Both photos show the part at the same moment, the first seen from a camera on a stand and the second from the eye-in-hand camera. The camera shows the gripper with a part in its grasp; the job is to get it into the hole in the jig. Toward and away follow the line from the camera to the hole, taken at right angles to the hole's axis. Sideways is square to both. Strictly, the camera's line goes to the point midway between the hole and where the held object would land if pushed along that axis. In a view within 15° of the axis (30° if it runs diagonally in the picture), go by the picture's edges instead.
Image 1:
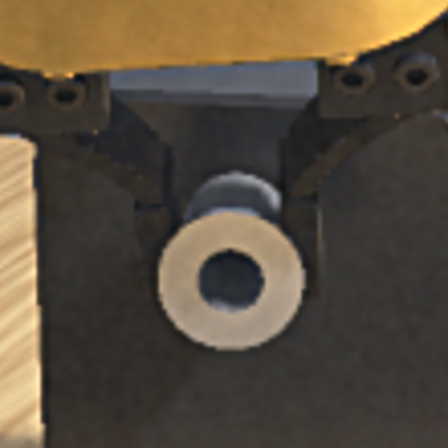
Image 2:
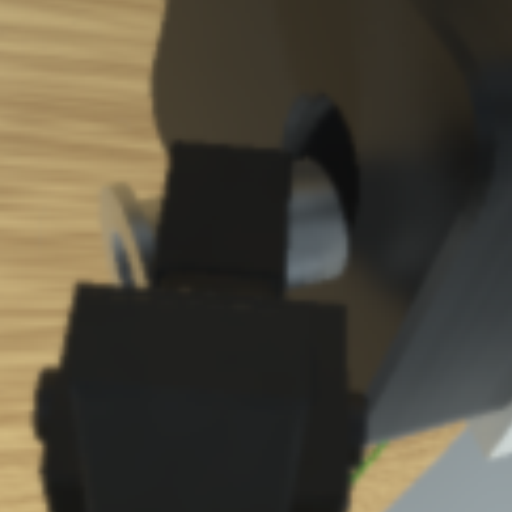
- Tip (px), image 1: x=236, y=221
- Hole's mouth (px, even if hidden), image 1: x=242, y=265
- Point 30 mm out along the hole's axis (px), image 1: x=202, y=342
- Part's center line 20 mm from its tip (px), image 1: x=231, y=270
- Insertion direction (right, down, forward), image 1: [0.16, -0.29, 0.94]
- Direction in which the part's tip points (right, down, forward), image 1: [0.01, -0.28, 0.96]
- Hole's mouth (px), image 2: x=318, y=170
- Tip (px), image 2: x=319, y=218
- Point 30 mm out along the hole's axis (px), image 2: x=86, y=199
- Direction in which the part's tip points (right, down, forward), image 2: [0.89, -0.24, 0.38]
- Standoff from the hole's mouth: 3.6 mm
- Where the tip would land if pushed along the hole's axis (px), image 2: x=344, y=214
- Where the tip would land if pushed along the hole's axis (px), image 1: x=240, y=213
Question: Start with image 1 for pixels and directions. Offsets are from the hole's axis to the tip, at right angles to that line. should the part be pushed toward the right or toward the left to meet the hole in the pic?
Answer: toward the right
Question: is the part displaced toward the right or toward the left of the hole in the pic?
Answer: toward the left
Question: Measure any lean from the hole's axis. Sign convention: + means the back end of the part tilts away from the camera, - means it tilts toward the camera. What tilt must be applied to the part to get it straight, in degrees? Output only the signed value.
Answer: +4
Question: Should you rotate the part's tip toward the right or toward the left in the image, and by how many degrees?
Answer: Toward the right, 7°
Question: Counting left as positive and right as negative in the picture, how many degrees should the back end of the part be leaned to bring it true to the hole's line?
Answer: 7°
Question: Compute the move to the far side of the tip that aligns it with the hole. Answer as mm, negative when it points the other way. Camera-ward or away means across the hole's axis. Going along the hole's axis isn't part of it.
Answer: 6.9
